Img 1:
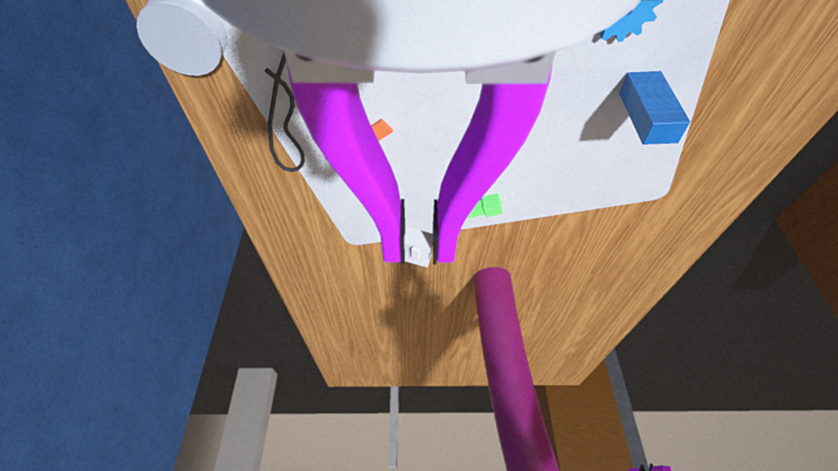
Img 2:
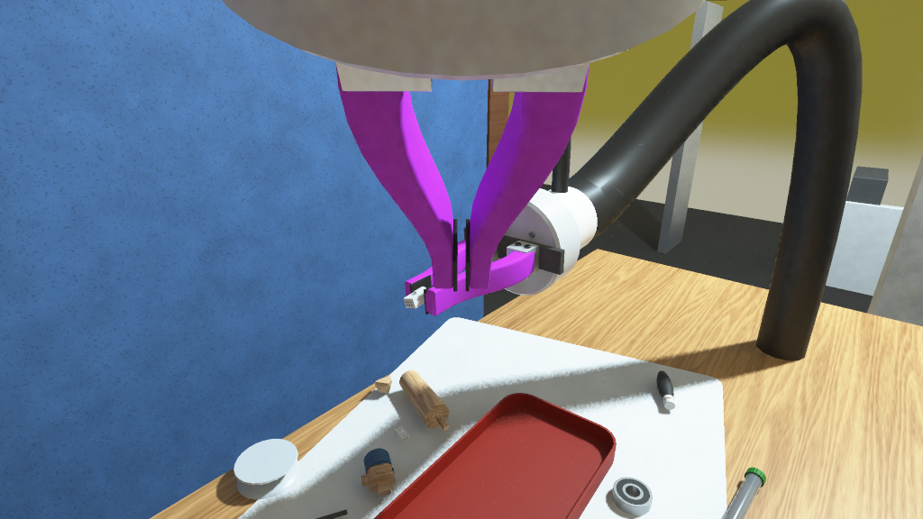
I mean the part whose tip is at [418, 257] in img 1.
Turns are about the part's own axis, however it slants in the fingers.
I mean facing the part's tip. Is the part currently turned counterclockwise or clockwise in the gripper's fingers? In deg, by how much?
Counterclockwise, 17°
